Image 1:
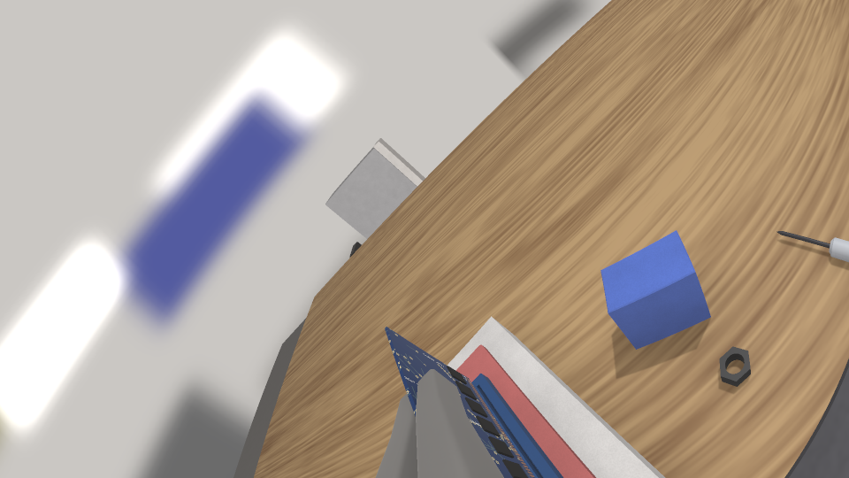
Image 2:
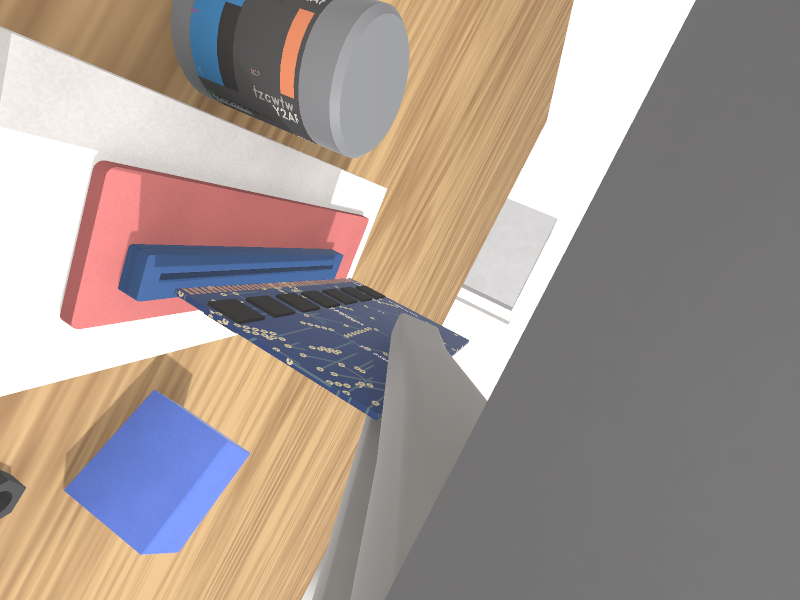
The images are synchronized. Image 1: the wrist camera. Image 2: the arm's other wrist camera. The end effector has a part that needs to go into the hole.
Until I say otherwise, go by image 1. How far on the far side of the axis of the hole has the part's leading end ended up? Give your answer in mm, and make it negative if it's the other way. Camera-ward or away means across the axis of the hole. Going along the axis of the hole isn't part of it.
-2.6
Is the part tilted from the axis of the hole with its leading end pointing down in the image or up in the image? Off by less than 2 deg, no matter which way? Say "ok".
ok
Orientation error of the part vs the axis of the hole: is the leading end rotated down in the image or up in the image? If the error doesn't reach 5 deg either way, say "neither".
neither
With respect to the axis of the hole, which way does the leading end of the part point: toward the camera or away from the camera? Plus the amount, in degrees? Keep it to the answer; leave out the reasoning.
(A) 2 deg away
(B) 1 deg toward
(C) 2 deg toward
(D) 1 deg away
A
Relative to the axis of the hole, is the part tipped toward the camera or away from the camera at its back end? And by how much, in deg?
toward, 2 deg
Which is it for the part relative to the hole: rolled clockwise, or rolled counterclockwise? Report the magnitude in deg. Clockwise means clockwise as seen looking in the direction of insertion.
clockwise, 1 deg
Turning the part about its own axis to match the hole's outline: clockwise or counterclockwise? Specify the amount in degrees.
counterclockwise, 1 deg
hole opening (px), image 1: (512, 437)
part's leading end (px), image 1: (504, 435)
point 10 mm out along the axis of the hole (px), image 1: (501, 432)
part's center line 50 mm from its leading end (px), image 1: (432, 401)
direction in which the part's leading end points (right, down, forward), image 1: [0.71, 0.61, 0.35]
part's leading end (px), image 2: (287, 283)
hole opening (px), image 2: (272, 271)
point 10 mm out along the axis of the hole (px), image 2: (293, 282)
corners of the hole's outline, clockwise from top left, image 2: (168, 274), (332, 265), (330, 269), (167, 280)
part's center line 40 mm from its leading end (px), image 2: (378, 333)
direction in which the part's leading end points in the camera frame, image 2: [-0.85, -0.44, 0.29]
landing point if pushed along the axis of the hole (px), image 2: (267, 272)
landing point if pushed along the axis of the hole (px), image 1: (515, 440)
